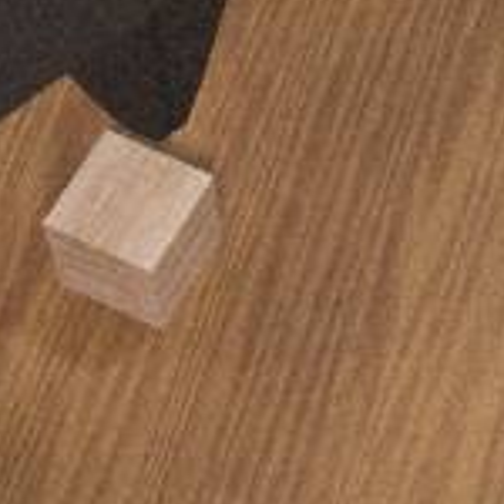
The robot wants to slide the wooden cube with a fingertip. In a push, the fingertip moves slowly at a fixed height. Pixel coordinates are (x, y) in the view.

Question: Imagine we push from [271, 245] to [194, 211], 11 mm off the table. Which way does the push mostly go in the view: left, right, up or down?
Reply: left

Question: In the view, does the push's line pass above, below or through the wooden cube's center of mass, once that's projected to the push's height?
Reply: Above it

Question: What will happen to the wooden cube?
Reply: It slides, and turns counterclockwise by about 20° (seen from above).
